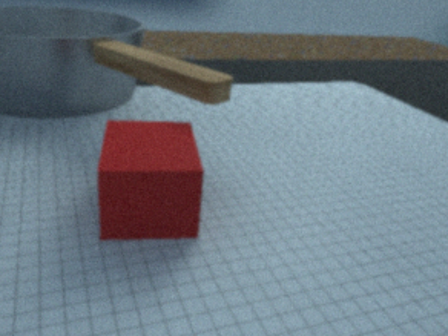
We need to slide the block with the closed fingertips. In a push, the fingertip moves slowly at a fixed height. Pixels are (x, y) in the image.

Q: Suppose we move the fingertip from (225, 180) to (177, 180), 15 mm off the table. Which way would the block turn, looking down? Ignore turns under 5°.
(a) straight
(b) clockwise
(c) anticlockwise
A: a
